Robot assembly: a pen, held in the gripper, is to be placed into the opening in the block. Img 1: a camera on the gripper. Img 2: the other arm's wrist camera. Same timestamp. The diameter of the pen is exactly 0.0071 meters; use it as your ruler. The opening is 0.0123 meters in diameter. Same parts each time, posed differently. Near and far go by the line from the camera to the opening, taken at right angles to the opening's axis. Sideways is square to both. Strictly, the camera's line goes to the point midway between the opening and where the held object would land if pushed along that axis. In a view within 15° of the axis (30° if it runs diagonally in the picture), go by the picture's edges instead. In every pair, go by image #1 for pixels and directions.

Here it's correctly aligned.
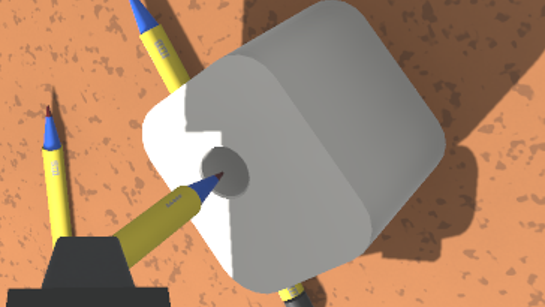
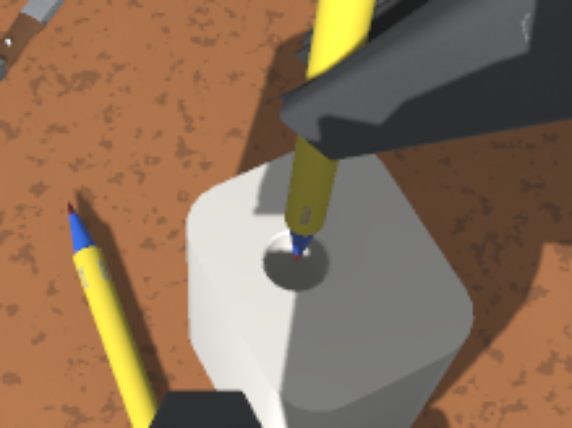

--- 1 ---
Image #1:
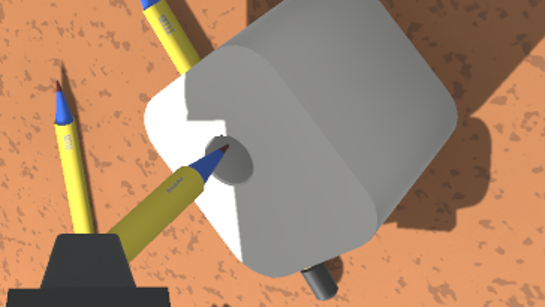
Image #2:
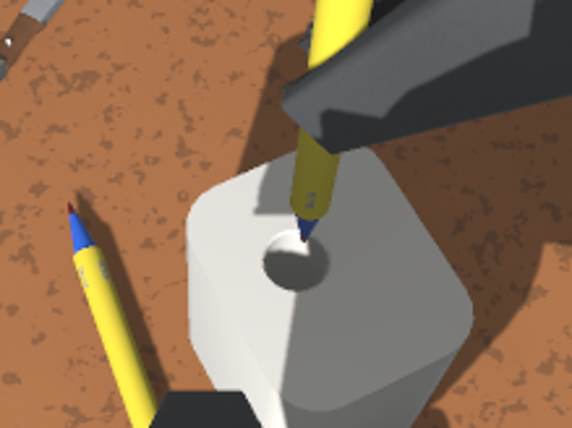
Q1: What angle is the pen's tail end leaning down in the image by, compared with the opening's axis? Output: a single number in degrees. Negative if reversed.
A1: 1
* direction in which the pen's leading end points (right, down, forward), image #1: [0.62, -0.47, 0.63]

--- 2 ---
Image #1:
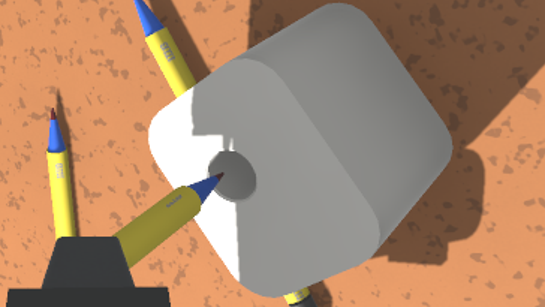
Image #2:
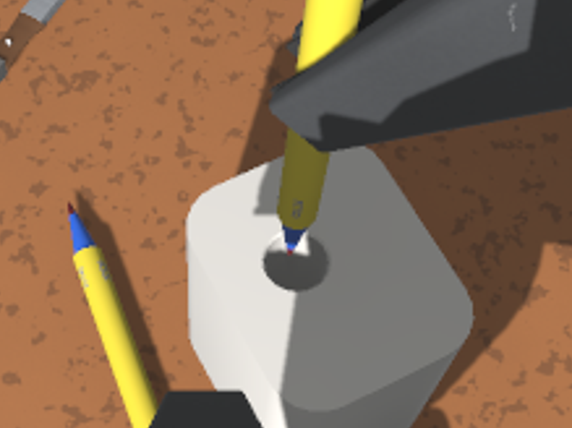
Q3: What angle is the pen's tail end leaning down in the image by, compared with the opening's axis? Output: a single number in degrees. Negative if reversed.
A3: 0
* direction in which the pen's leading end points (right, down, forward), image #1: [0.61, -0.35, 0.71]
